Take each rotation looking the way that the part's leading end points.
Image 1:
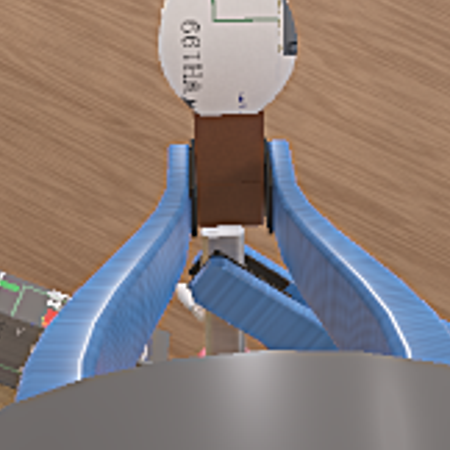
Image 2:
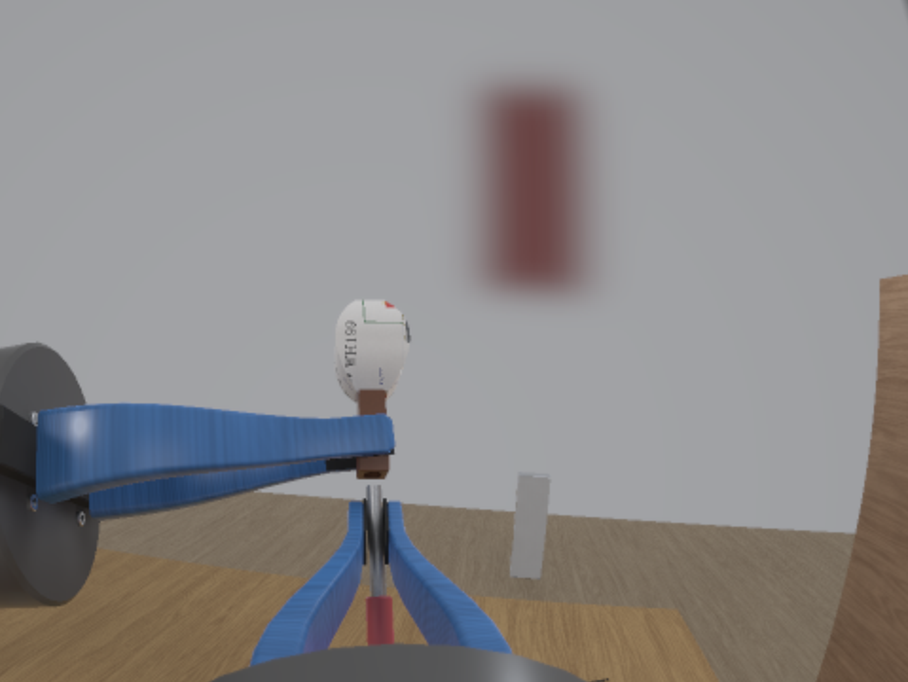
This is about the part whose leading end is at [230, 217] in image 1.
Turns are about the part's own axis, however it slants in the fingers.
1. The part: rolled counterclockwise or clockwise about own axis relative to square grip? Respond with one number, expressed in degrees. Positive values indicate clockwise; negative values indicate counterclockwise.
0.0
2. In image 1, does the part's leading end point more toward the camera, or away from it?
Away
